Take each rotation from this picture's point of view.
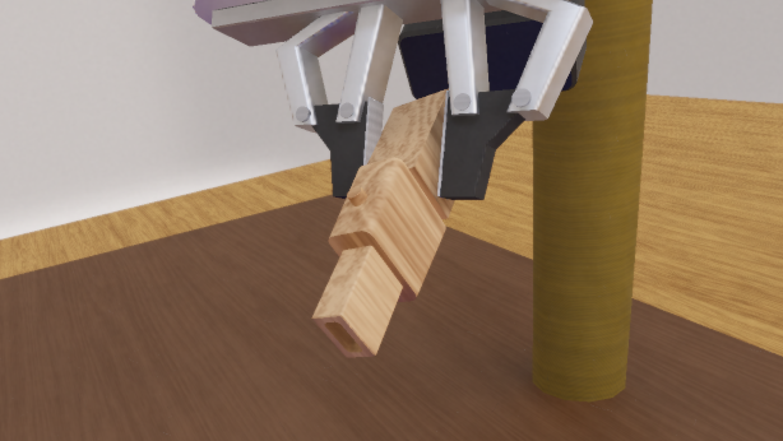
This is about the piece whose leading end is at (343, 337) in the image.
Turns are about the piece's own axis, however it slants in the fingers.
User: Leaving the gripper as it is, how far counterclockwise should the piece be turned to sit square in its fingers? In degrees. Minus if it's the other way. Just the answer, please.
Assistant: -16
